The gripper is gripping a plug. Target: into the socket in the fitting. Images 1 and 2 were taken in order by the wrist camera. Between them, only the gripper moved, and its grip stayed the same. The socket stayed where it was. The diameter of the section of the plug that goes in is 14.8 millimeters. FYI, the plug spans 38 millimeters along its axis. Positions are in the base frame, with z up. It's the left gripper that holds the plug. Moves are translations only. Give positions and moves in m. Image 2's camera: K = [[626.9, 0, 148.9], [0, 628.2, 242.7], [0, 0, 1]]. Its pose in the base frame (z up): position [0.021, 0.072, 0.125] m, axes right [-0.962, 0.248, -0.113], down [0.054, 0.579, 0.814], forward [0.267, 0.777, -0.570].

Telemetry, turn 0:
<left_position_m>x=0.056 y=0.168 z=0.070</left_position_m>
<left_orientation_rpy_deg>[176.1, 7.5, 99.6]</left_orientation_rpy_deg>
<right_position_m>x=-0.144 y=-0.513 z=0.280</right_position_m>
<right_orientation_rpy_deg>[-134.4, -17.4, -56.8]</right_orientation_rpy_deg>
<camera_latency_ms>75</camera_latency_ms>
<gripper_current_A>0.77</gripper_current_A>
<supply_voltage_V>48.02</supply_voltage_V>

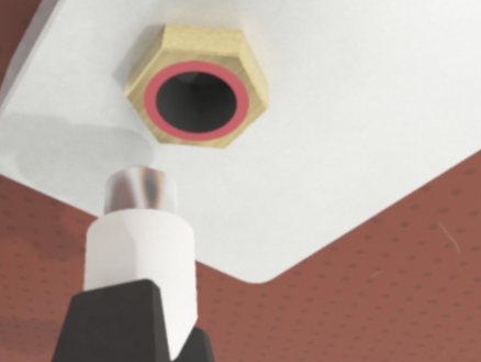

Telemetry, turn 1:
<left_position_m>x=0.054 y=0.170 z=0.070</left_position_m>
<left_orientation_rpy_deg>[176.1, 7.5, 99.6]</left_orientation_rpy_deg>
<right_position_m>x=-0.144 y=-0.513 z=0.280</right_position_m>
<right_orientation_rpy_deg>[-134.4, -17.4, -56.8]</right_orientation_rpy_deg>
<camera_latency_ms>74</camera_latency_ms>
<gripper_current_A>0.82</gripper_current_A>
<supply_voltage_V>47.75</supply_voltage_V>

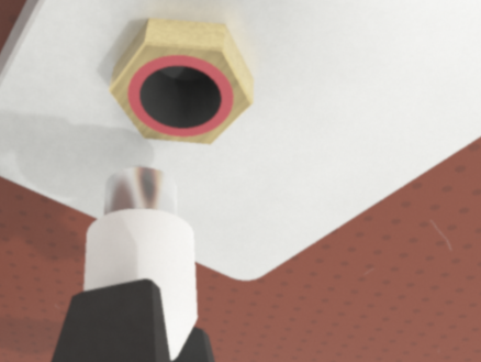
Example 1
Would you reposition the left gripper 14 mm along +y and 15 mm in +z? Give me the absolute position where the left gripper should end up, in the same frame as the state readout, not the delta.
x=0.054 y=0.184 z=0.085
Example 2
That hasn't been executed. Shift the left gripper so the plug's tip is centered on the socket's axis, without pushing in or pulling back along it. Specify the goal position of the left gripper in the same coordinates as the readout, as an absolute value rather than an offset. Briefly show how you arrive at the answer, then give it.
Now at x=0.054 y=0.170 z=0.070
Move by x=-0.012 y=-0.018 z=0.000
x: 0.054 - 0.012 = 0.042
y: 0.170 - 0.018 = 0.152
z: 0.070 + 0.000 = 0.070
=> x=0.042 y=0.152 z=0.070
